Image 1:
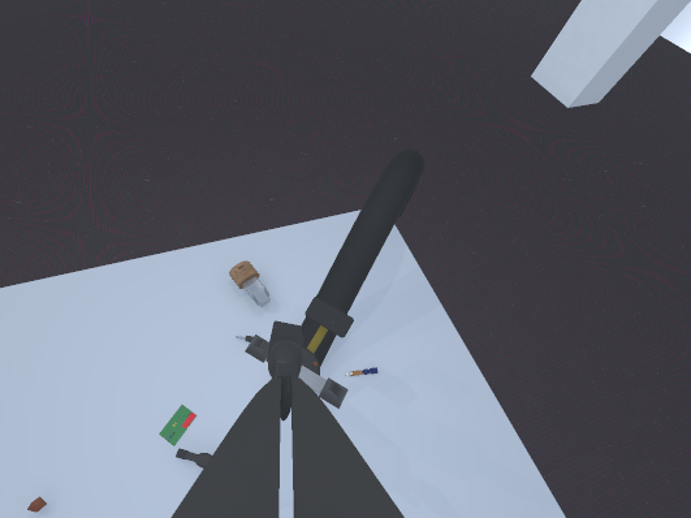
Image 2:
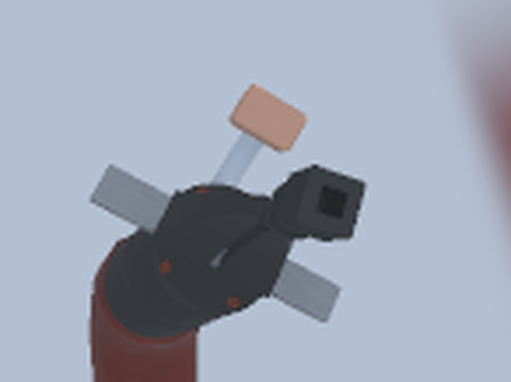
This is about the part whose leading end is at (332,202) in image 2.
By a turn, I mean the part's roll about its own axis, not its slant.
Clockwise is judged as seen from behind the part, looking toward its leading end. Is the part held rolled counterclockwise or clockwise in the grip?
clockwise
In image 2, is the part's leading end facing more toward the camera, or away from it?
toward
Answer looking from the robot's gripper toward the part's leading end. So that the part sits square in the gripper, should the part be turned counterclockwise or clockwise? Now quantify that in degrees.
counterclockwise, 11°
